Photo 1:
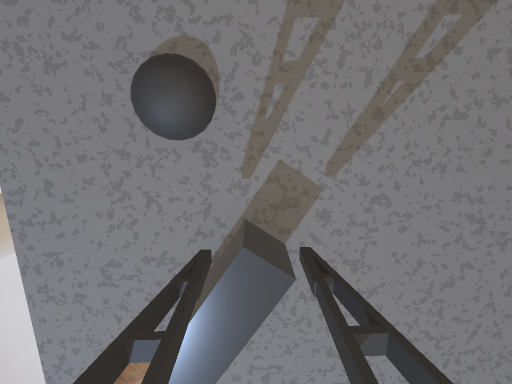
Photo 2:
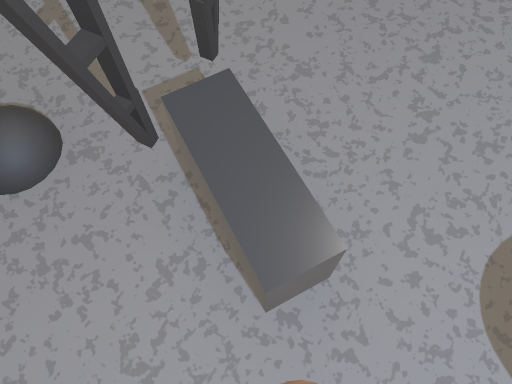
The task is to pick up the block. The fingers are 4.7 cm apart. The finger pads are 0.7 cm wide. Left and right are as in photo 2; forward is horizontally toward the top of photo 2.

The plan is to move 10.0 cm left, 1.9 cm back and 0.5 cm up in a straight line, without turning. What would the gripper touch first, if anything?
Nothing
